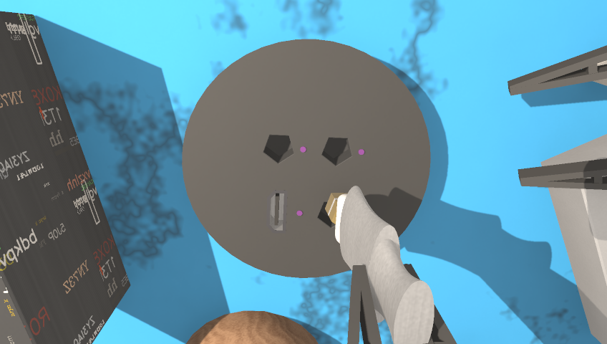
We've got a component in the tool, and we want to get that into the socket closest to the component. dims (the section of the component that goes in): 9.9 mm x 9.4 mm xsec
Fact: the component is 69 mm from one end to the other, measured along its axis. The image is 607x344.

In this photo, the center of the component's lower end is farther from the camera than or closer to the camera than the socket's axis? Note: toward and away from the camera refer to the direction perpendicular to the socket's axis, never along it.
closer
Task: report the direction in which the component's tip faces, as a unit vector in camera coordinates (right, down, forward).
[-0.13, -0.26, 0.96]
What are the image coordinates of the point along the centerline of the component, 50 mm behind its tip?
(382, 274)
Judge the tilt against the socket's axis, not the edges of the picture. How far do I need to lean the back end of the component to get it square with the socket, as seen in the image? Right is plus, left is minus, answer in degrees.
-6°
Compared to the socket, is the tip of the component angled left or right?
Left.
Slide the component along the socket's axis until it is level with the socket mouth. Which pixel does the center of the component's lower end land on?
(338, 203)
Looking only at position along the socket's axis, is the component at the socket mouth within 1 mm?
yes
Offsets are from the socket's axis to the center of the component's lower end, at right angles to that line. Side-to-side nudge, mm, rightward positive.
-3.1 mm
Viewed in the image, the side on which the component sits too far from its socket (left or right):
Right
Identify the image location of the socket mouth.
(332, 214)
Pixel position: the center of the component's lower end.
(338, 203)
